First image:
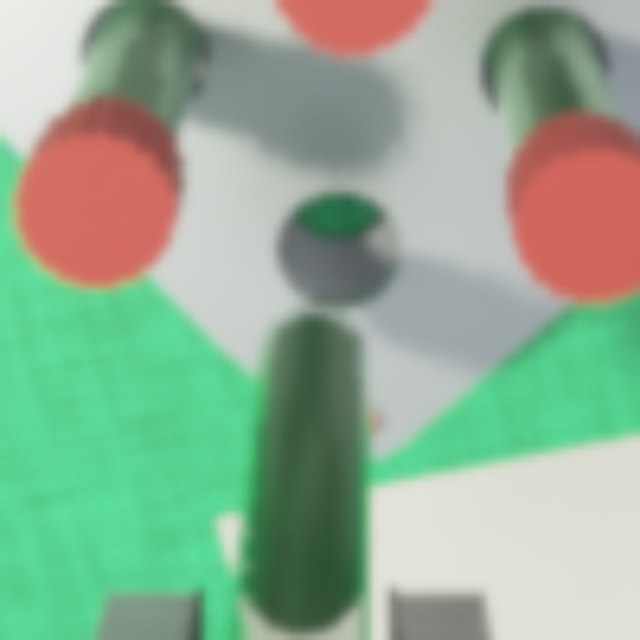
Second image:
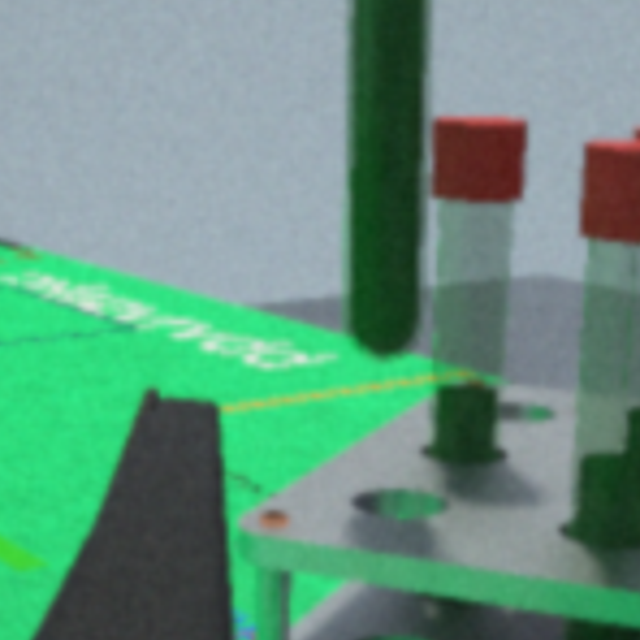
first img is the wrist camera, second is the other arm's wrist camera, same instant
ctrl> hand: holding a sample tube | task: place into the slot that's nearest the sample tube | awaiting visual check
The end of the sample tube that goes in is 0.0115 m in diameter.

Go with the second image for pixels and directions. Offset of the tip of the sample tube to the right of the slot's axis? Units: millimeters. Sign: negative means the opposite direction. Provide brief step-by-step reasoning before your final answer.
Leading end at (383, 360), slot at (399, 503)
Gap along the axis ≈ 20.7 mm
Pushed straight in, it lands at (378, 499)
Its miss has a component of 22.0 px to the left
Scale that way ≈ 6.91 px/mm
Offset = 22.0 / 6.91 = 3.2 mm
=> -3.2
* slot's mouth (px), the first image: (339, 250)
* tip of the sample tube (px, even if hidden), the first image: (313, 337)
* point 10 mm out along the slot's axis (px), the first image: (338, 281)
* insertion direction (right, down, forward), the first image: [0.00, -0.37, 0.93]
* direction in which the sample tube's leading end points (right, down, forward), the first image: [0.00, -0.38, 0.92]
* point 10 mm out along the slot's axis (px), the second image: (402, 436)
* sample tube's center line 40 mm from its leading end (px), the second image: (388, 71)
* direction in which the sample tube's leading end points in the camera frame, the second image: [-0.01, 0.96, 0.27]
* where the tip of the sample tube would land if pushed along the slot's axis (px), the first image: (316, 269)
